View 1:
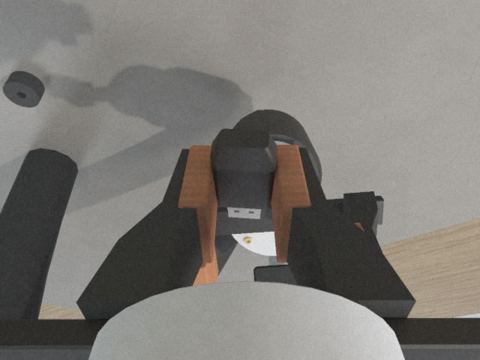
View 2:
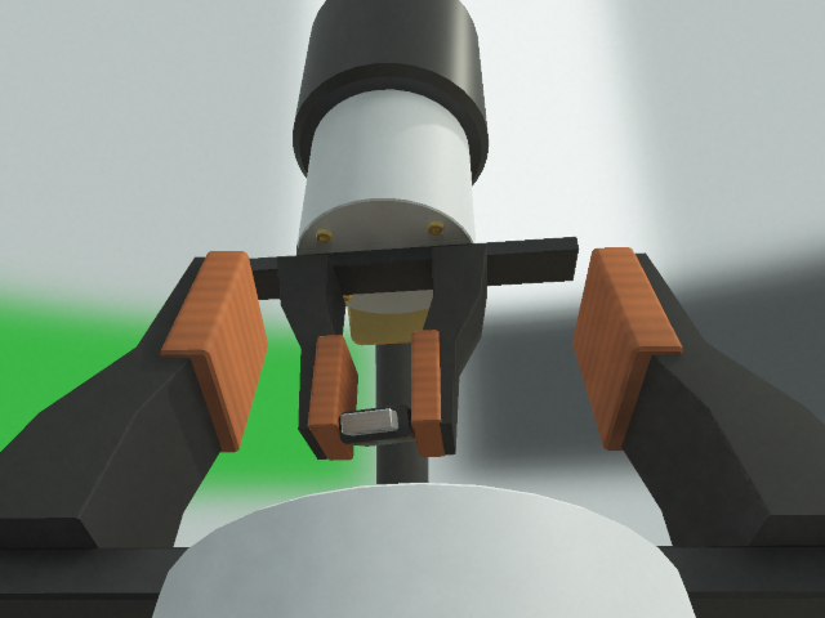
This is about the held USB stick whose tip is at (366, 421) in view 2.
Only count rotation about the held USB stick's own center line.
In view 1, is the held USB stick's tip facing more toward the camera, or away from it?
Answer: Away

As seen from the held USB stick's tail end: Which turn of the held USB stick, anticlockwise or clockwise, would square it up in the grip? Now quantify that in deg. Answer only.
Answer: Anticlockwise, 4.5 deg

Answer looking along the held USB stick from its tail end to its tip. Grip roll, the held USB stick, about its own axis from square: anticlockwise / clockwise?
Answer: Clockwise

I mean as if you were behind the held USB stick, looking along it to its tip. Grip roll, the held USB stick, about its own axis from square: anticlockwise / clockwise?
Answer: Clockwise
